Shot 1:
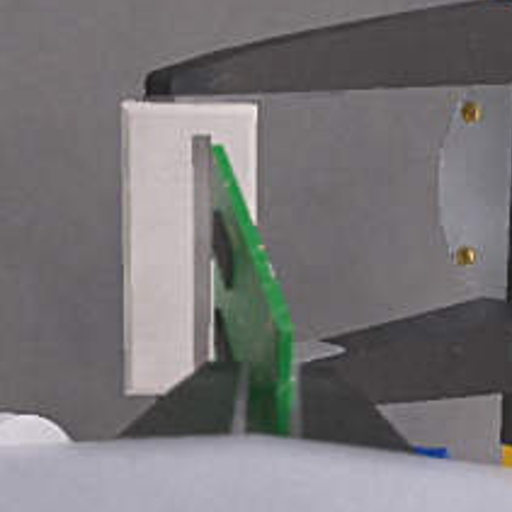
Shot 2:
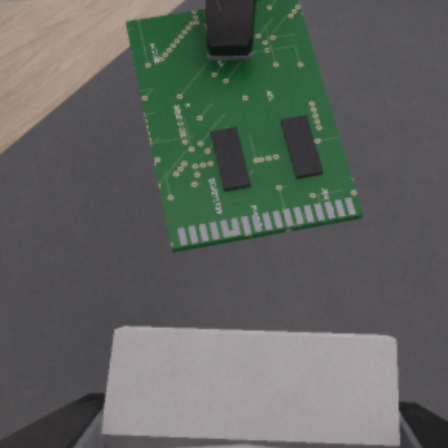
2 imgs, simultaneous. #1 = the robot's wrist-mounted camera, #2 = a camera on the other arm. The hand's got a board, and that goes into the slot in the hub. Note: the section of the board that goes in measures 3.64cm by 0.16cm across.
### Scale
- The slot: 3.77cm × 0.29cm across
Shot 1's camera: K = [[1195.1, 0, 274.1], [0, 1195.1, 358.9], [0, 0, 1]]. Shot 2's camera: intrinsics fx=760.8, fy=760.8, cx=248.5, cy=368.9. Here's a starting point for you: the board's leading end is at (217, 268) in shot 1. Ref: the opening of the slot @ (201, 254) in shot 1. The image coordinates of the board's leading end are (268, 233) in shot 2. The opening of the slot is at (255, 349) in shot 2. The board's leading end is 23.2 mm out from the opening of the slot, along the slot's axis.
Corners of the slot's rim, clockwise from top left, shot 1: (192, 134), (211, 134), (210, 369), (192, 369)
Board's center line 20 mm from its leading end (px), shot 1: (236, 333)
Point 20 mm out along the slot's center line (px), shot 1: (205, 275)
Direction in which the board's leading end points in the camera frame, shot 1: [-0.16, -0.47, 0.87]
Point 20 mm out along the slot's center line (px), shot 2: (260, 252)
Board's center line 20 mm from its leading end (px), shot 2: (246, 145)
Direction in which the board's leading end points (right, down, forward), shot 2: [0.21, 0.92, -0.32]
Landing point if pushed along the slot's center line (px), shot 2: (263, 345)
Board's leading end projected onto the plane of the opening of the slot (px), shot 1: (211, 245)

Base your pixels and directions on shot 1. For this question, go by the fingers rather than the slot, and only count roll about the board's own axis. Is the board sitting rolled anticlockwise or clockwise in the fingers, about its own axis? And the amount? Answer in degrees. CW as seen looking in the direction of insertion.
1 degree anticlockwise

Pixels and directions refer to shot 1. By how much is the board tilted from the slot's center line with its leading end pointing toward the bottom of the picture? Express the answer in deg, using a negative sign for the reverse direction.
-15

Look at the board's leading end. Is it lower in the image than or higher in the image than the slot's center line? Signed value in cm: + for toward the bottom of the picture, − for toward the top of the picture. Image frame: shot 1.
-0.1

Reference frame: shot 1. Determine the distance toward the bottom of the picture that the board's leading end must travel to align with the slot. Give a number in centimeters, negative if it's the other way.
0.1

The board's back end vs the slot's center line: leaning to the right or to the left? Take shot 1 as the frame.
Right

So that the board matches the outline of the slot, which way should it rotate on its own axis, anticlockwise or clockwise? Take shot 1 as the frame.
Clockwise

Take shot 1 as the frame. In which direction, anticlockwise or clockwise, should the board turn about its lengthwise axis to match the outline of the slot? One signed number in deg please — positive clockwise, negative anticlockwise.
2
